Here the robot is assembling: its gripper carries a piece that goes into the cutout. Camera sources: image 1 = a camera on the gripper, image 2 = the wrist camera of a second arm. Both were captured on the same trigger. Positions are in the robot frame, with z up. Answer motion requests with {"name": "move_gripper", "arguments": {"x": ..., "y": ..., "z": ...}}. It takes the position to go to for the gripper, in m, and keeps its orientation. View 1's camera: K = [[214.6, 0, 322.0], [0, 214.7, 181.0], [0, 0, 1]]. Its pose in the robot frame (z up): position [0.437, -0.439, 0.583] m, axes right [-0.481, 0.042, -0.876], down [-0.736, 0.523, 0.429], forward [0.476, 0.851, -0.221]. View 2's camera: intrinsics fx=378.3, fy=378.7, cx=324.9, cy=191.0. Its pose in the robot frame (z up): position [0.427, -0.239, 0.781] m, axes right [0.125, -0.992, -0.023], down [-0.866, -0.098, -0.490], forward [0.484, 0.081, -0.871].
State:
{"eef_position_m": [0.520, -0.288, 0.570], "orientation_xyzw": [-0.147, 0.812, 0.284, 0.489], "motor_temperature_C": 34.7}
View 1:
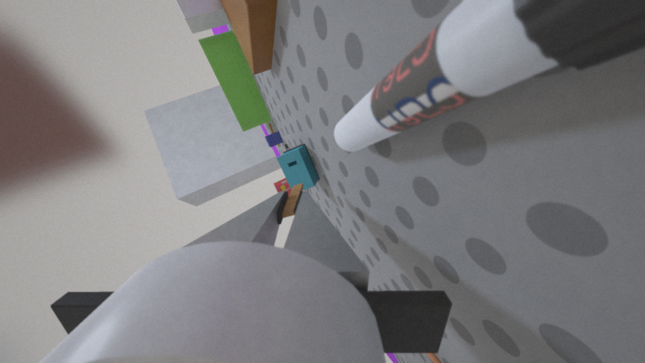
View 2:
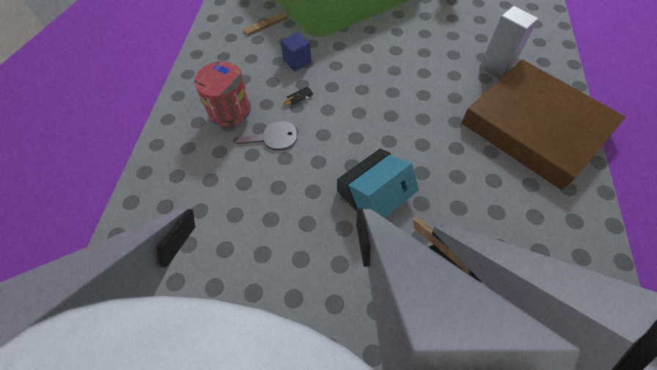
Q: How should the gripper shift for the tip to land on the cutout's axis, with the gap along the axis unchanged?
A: {"name": "move_gripper", "arguments": {"x": 0.535, "y": -0.297, "z": 0.576}}

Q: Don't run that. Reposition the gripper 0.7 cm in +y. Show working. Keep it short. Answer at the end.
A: Now at [0.520, -0.288, 0.570]
Move by [0.000, 0.007, 0.000]
x: 0.520 + 0.000 = 0.520
y: -0.288 + 0.007 = -0.281
z: 0.570 + 0.000 = 0.570
So: {"name": "move_gripper", "arguments": {"x": 0.520, "y": -0.281, "z": 0.570}}

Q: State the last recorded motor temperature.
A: 34.7 C
